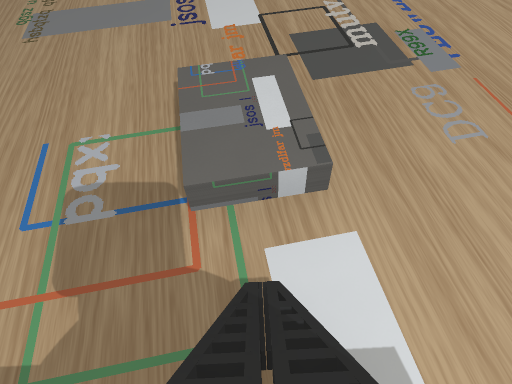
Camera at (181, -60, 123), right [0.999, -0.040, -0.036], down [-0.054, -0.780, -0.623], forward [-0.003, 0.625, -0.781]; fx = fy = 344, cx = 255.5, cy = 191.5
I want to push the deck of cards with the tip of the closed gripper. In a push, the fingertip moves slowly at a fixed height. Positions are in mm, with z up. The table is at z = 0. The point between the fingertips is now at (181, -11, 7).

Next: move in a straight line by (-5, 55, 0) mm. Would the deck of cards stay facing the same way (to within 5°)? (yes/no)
yes
